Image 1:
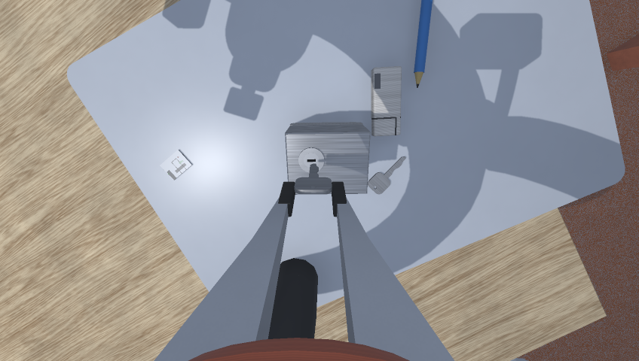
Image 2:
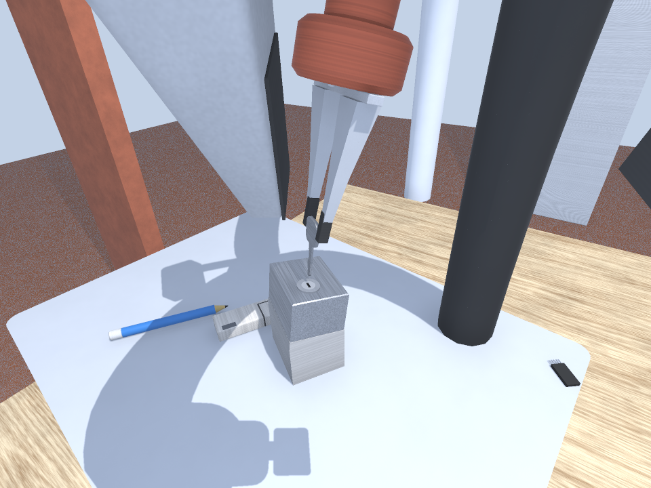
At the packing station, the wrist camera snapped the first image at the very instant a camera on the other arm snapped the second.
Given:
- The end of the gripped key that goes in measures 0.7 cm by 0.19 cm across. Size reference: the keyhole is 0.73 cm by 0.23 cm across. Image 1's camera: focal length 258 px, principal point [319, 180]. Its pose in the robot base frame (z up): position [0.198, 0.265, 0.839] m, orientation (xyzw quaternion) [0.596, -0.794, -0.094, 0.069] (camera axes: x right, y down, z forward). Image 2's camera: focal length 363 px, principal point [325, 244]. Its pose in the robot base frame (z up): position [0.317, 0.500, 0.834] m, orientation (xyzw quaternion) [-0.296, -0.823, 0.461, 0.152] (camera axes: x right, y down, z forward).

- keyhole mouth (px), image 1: [311, 160]
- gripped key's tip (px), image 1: [314, 164]
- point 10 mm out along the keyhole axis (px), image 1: [311, 164]
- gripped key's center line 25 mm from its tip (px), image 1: [314, 174]
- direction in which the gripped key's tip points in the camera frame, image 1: [0.00, -0.35, 0.94]
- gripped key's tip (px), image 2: [308, 275]
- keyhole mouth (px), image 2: [308, 285]
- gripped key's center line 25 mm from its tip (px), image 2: [310, 251]
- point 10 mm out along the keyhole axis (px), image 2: [309, 276]
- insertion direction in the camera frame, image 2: [-0.09, 0.87, 0.48]
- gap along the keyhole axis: 8.8 mm
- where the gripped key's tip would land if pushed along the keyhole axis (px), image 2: [308, 283]
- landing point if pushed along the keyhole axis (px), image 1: [314, 161]
